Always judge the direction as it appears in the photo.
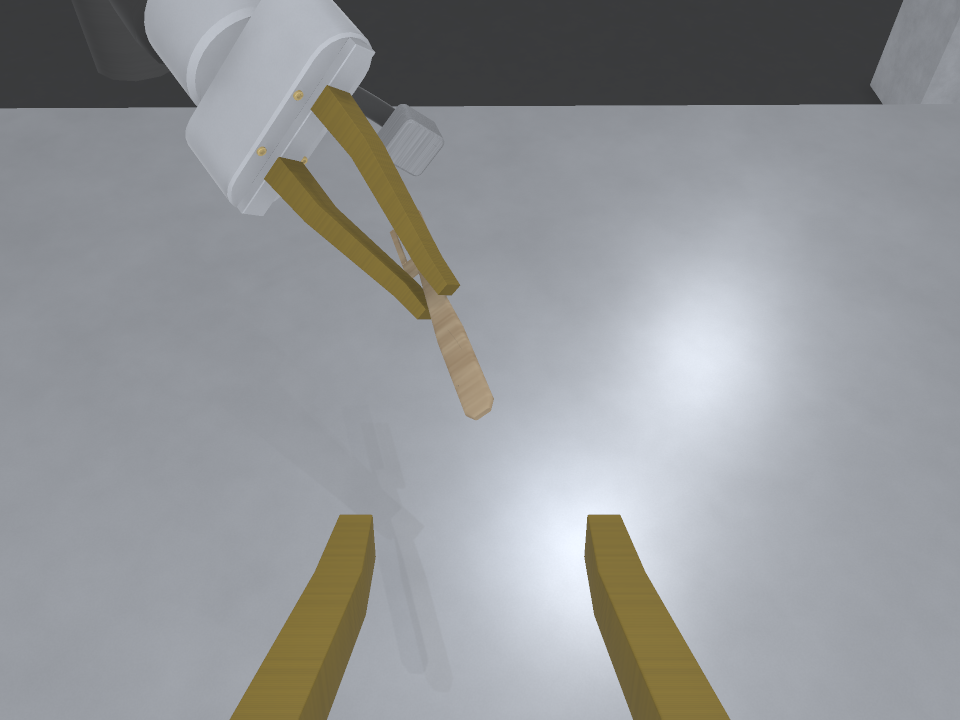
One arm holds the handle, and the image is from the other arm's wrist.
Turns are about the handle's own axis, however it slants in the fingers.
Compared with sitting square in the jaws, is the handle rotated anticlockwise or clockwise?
Clockwise
